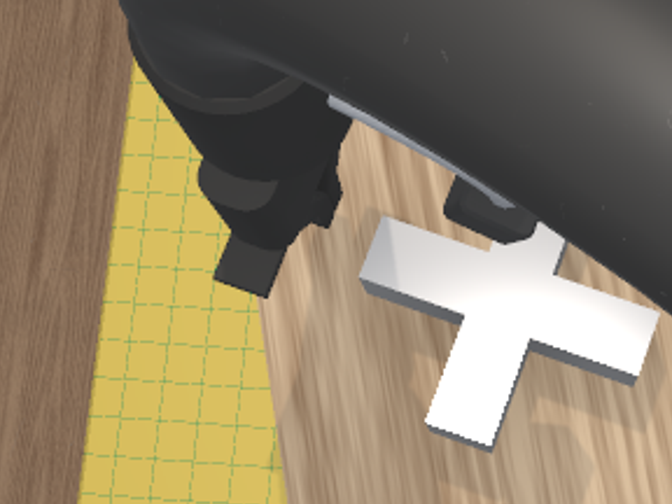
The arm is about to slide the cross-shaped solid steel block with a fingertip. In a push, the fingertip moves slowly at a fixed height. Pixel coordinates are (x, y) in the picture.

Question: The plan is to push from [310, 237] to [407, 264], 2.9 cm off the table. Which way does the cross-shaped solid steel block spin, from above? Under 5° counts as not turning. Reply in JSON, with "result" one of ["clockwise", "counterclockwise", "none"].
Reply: {"result": "none"}

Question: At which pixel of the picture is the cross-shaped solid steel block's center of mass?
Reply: [509, 302]
